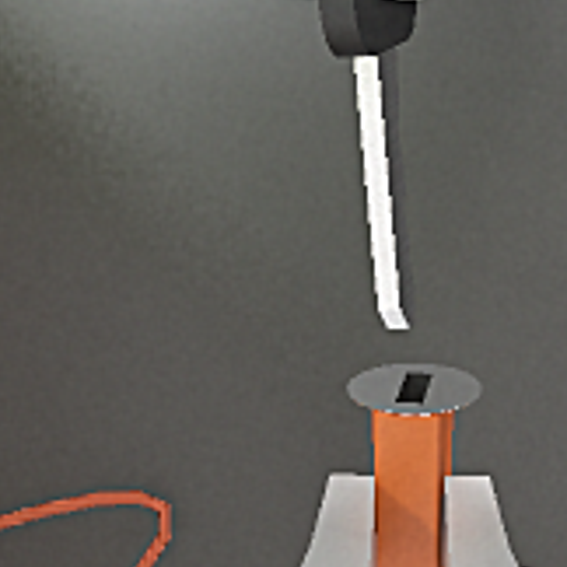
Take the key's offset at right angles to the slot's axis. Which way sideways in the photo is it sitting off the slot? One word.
left
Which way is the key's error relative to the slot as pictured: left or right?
Left
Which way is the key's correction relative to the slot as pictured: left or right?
Right
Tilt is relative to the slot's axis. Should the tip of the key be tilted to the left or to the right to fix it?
The tip should be tilted to the left.
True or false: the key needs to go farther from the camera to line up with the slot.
False
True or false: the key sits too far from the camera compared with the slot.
True
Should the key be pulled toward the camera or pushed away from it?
pulled
